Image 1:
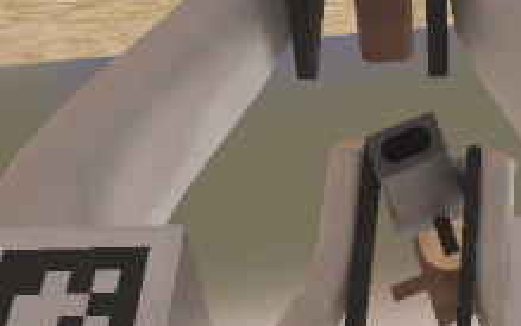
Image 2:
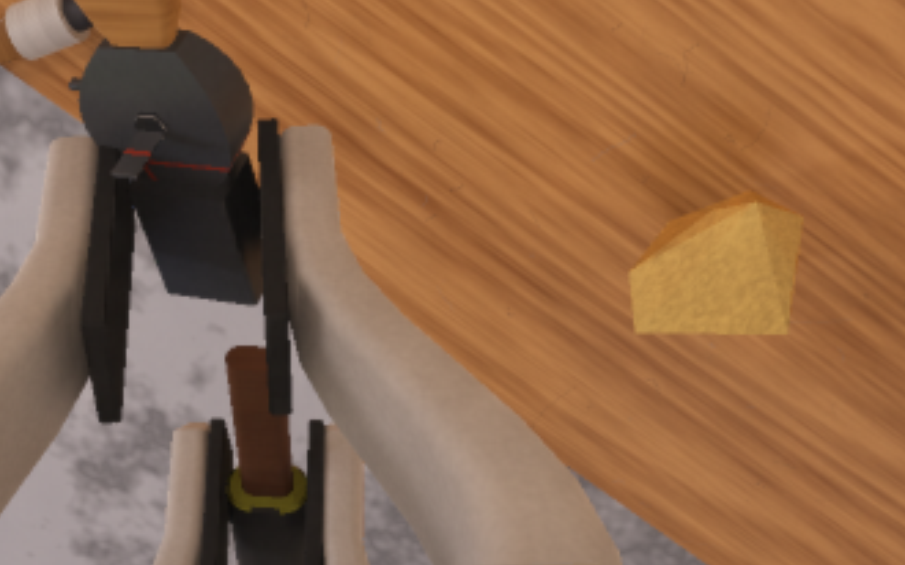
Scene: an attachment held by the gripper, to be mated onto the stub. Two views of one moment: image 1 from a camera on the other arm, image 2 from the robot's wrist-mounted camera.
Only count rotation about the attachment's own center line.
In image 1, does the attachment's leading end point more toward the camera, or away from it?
Toward
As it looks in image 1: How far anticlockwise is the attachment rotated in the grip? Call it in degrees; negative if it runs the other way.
23
